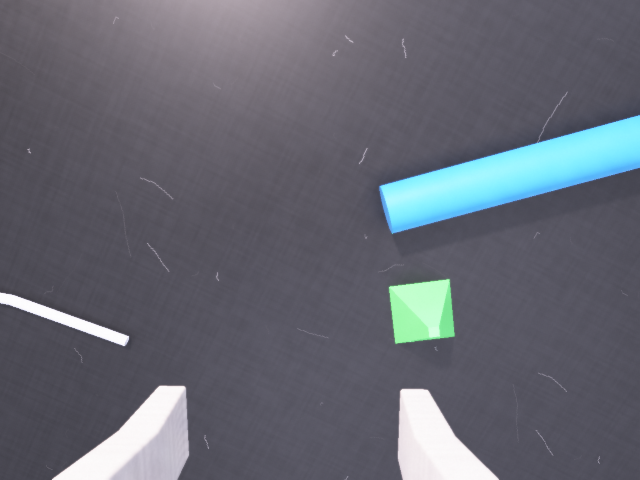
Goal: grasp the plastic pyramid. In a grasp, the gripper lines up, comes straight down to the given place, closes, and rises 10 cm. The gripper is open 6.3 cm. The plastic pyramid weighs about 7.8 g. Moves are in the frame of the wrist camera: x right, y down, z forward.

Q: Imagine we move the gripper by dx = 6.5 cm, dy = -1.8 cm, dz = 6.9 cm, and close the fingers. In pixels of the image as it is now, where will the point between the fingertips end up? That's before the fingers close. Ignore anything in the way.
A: (448, 323)

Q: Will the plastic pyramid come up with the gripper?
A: Yes
